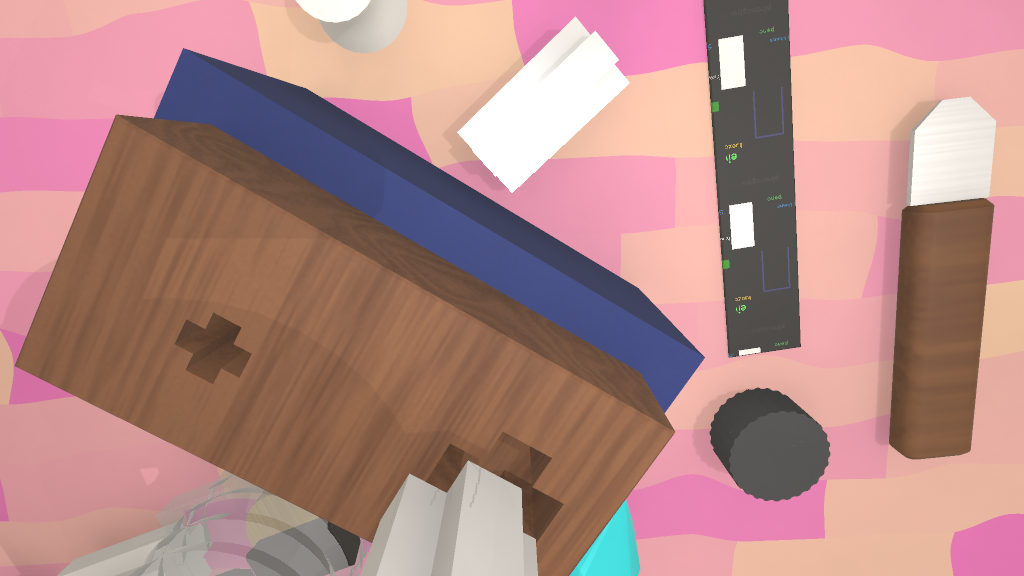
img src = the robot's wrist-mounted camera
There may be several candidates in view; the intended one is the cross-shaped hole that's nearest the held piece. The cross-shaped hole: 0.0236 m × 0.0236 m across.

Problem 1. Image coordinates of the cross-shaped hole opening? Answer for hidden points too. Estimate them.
[493, 495]
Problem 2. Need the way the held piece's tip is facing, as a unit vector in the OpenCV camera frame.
[0.00, -0.24, 0.97]
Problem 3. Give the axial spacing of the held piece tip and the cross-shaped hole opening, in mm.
10
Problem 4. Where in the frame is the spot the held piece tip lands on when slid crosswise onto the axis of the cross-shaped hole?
[491, 533]
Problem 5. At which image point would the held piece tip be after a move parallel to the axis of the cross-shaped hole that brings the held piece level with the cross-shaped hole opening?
[463, 491]
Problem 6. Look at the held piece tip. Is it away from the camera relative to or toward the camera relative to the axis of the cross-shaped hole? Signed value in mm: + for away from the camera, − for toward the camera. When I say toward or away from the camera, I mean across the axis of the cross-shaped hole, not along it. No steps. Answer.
0
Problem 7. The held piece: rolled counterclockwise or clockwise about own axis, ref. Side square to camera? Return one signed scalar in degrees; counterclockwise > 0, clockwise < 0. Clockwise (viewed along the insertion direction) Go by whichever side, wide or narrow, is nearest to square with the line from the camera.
-22
